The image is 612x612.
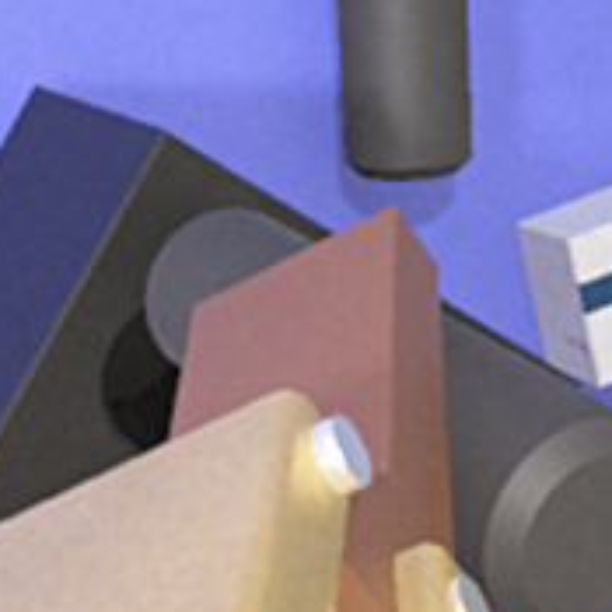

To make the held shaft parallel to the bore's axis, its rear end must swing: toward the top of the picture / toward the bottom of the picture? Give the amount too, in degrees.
Up, 5°
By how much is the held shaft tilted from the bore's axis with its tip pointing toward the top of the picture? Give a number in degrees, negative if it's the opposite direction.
5
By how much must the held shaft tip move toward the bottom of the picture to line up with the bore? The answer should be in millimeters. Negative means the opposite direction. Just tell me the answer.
12
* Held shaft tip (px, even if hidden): (219, 287)
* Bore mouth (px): (191, 382)
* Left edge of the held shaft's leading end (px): (156, 294)
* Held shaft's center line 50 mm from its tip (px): (457, 445)
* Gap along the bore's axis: 7 mm
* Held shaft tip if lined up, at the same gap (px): (213, 398)
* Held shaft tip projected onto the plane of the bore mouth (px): (196, 275)
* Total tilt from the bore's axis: 6°
